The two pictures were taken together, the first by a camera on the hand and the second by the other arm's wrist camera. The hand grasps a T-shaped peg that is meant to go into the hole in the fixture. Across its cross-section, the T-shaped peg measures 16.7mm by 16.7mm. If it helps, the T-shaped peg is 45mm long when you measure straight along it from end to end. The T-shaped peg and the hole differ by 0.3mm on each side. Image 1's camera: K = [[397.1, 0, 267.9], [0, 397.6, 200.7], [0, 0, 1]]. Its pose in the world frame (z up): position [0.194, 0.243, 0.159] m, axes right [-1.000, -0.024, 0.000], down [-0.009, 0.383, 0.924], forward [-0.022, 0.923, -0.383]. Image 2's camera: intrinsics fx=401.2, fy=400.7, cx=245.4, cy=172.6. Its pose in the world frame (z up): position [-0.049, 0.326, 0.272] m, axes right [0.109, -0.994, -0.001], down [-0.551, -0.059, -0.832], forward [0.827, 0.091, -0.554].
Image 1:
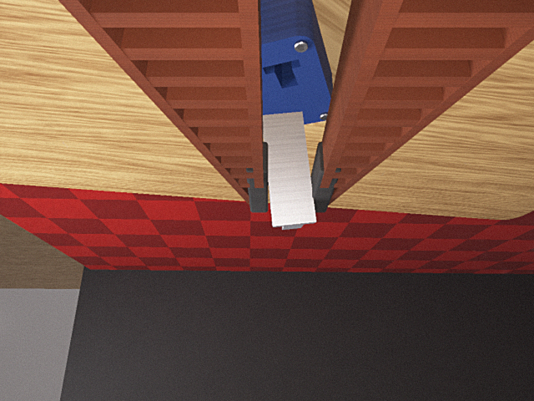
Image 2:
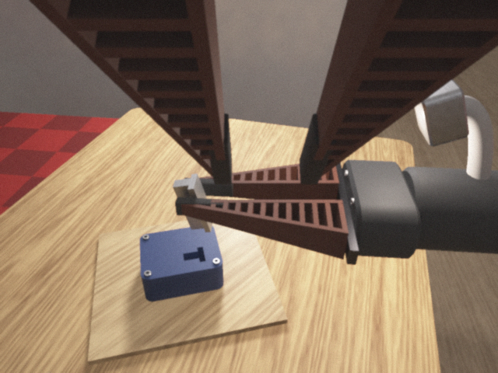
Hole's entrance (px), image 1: x=285, y=75
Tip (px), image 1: x=281, y=121
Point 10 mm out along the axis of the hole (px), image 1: x=285, y=92
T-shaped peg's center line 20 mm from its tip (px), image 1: x=286, y=166
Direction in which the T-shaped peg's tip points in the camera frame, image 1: [-0.10, -0.98, 0.18]
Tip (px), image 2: x=202, y=225
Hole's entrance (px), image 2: x=193, y=255
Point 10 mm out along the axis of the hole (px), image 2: x=193, y=246
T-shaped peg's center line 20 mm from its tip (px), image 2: x=194, y=207
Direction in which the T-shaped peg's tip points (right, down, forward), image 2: [0.22, 0.76, 0.61]
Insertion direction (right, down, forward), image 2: [0.00, 0.83, 0.55]
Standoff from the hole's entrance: 31.3 mm
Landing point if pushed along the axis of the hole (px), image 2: x=204, y=253
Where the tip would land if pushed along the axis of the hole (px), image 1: x=280, y=63
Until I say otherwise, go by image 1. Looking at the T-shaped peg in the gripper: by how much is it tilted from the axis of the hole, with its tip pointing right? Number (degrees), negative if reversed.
-5
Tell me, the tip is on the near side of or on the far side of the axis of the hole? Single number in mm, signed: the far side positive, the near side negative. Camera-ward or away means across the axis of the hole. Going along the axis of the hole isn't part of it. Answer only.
-8.6
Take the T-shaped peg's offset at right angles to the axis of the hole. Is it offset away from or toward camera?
Toward
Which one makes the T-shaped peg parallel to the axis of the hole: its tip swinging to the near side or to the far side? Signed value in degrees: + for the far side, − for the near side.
12
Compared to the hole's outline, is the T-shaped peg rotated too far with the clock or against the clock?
with
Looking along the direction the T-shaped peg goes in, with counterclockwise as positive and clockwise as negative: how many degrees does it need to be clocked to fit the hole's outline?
18°
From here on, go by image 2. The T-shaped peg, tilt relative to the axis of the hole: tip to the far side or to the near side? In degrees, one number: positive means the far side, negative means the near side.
3
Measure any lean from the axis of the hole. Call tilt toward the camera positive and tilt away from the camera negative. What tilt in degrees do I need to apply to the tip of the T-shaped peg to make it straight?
+3°
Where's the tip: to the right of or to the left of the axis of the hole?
Right
